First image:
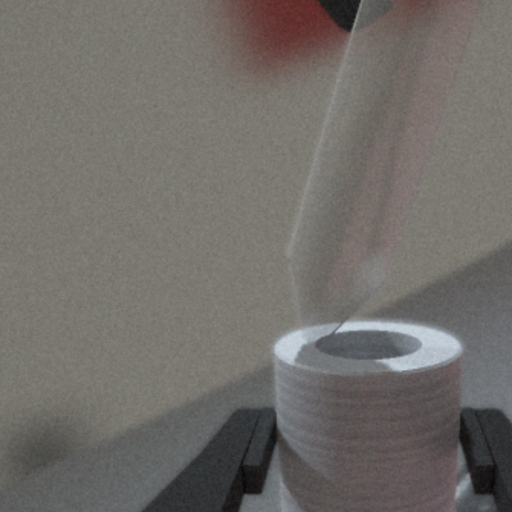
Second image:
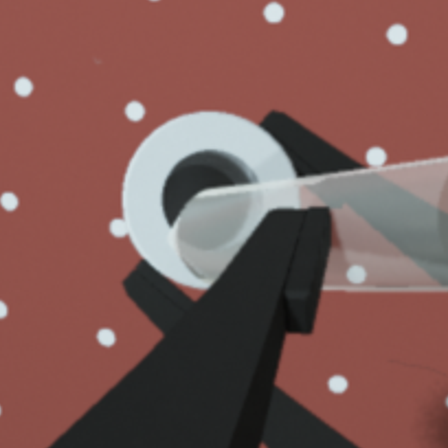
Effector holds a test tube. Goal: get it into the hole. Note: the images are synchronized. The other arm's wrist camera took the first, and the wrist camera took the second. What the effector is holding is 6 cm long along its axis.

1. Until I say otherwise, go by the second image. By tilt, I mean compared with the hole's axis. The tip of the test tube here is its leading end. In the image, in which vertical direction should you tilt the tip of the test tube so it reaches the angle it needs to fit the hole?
Up
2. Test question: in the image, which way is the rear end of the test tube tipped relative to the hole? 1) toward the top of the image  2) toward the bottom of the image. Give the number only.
1
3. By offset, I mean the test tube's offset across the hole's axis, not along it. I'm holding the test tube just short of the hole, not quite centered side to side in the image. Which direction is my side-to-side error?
Leftward.
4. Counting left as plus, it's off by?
5 mm
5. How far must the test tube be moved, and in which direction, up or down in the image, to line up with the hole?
6 mm up
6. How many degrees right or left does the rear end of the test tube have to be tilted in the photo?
25° left.
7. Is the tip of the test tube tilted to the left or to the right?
The tip is tilted to the left.
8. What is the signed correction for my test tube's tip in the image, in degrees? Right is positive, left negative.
25°
